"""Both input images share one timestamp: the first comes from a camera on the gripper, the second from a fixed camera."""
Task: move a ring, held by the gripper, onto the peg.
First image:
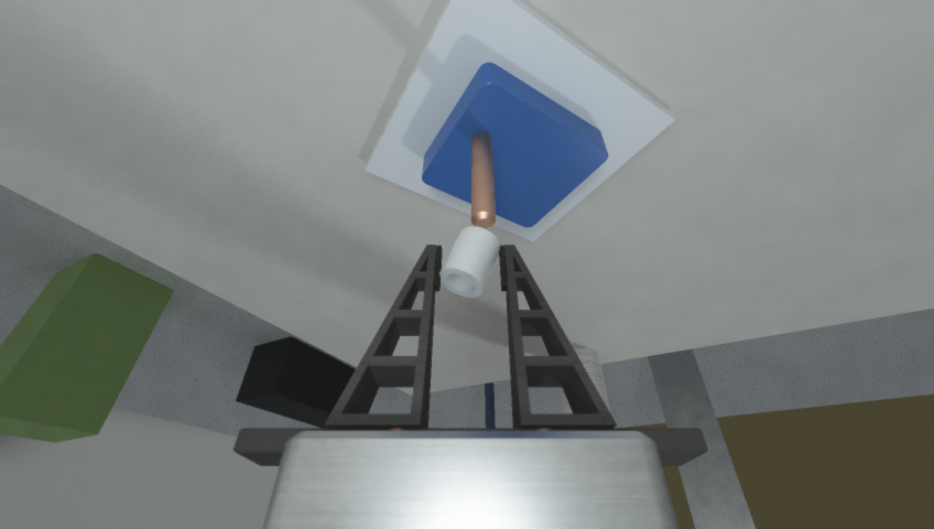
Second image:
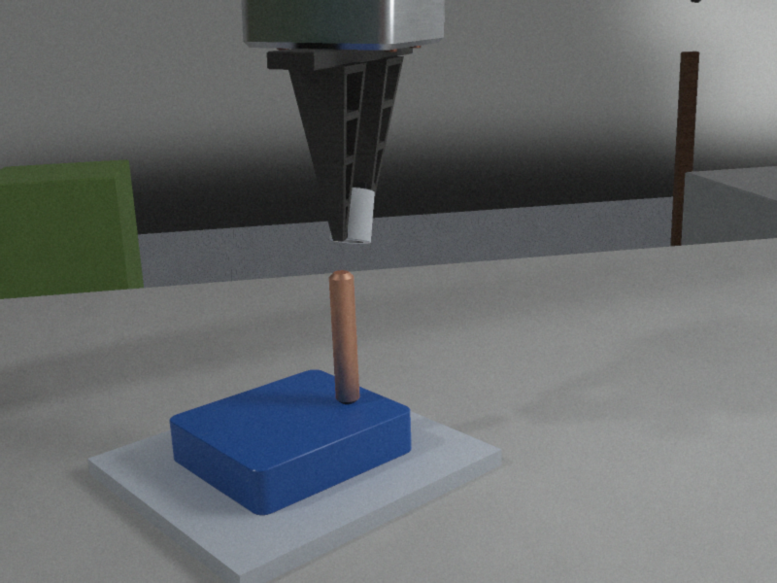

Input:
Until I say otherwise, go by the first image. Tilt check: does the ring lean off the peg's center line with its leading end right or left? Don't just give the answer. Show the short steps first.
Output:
Leading end at [480, 241]
20 mm back along its center line: [462, 280]
If it were straight, that would be at [480, 283]
The difference has a component of 18.9 px left
At about 2.7 px/mm, that's 18.9 / 2.7 = 7.0 mm
Its tail end leans asin(7.0 / 20) = 20° that way, so its leading end points right
Answer: right

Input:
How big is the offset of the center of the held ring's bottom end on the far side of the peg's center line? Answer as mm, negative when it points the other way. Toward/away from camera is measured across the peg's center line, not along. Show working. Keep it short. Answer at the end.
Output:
The first image: leading end at [480, 241], peg at [483, 223]
The second image: leading end at [350, 241], peg at [341, 272]
Let g be the gap along the axis, d the offset away from the first image's camera, and s the offset to the right in the first image
s ≈ -1.5 mm
In the first image it looks 7.0 mm out along the axis: 0.74 g + 0.67 d = 7.0
In the second image it looks 4.6 mm across the axis (right is positive): -0.95 d - 0.32 s = 4.6
Solving: g = 13.4 mm, d = -4.3 mm
Answer: -4.3

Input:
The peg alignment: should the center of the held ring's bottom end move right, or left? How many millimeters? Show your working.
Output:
Leading end at [480, 241], peg at [483, 223]
Gap along the axis ≈ 13.2 mm
Pushed straight on, it lands at [479, 216]
Its miss has a component of 3.6 px left
Scale that way ≈ 2.36 px/mm
Offset = 3.6 / 2.36 = 1.5 mm
Answer: right, 1.5 mm
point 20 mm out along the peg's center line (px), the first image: [484, 261]
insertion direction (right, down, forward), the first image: [0.00, -0.81, 0.59]
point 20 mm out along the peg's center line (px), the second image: [338, 226]
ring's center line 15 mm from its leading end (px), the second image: [352, 206]
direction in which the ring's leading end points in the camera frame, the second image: [-0.07, 1.00, -0.05]
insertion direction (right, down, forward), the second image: [0.04, 0.96, 0.28]
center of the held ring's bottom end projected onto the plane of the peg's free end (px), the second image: [351, 271]
